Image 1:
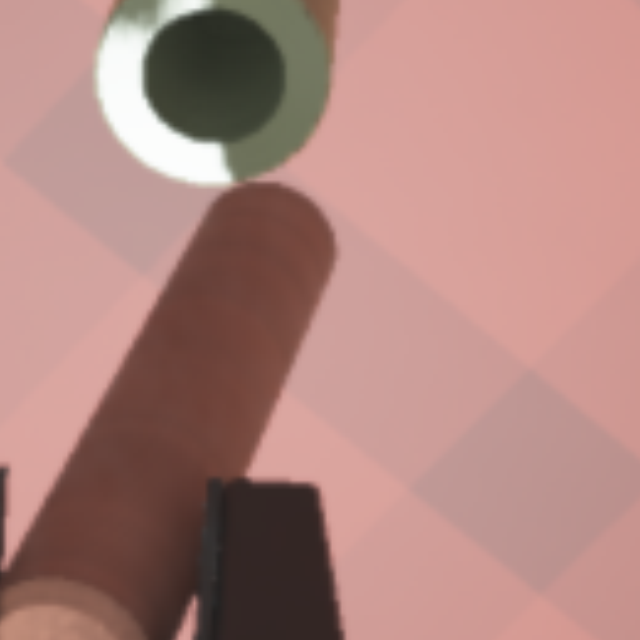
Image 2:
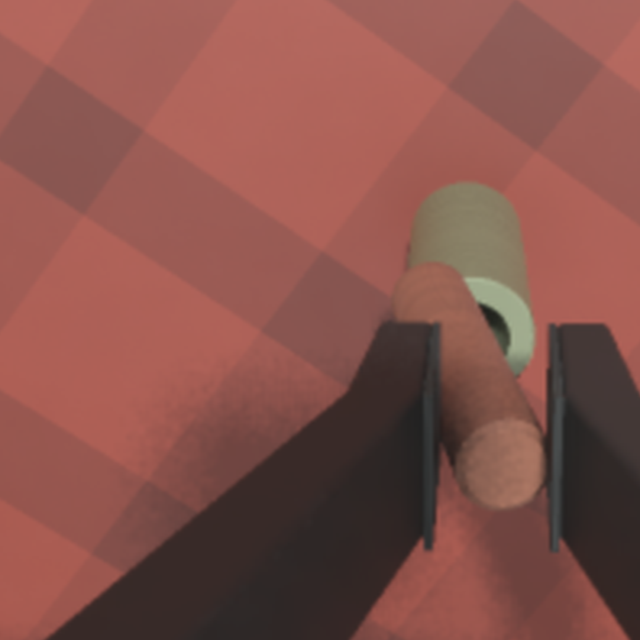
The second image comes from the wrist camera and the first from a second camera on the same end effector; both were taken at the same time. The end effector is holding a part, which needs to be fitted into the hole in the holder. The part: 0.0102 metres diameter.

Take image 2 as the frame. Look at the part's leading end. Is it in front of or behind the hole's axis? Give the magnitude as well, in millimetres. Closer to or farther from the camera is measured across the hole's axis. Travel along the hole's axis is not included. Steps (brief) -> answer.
Image 2: tip at [429, 296], hole at [470, 339]
Image 1: tip at [270, 240], hole at [213, 76]
Let g be the gap along the axis, d the offset away from image 2's camera, and s the offset to the right in image 2
s ≈ -5.4 mm
In image 2 it looks -5.7 mm out along the axis: 0.4 g + 0.92 d + 0.03 s = -5.7
In image 1 it looks 10.6 mm out along the axis: 0.39 g - 0.91 d + 0.13 s = 10.6
Solving: g = 7.4 mm, d = -9.2 mm
So: In front, 9.2 mm

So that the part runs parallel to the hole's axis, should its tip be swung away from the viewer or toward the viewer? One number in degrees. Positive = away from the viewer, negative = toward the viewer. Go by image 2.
-1

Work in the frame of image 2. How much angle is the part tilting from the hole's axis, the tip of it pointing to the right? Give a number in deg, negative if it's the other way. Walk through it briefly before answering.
Tip at [429, 296]
50 mm back along its center line: [506, 469]
If it were straight, that would be at [425, 484]
The difference has a component of 80.8 px to the right
At about 10.0 px/mm, that's 80.8 / 10.0 = 8.1 mm
Its back end leans asin(8.1 / 50) = 9° that way, so its tip points to the left
So: -9

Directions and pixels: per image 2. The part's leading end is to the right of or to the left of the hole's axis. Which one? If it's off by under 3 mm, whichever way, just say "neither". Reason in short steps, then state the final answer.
Tip at [429, 296], hole at [470, 339]
Gap along the axis ≈ 7.2 mm
Pushed straight in, it lands at [429, 276]
Its miss has a component of 39.9 px to the left
Scale that way ≈ 7.42 px/mm
Offset = 39.9 / 7.42 = 5.4 mm
So: Left

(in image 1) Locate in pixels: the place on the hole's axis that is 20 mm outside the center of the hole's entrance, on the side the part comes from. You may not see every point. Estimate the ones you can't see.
[187, 193]

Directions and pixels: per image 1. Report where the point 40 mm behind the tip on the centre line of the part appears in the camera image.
[111, 562]

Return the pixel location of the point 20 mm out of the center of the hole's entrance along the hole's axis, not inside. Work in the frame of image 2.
[473, 403]

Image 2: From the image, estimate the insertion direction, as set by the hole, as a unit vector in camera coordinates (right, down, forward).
[-0.04, -0.33, 0.94]

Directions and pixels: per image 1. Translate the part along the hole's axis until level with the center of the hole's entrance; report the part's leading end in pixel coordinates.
[276, 196]
